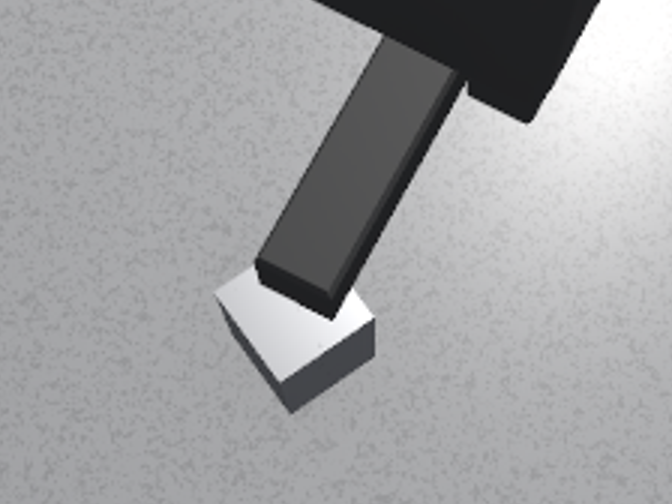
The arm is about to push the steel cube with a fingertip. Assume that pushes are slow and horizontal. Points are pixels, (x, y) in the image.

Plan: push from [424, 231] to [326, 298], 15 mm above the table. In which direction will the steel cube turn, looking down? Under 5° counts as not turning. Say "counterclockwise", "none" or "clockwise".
none

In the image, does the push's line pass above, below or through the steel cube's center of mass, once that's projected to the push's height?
Through it

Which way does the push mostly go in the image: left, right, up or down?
left
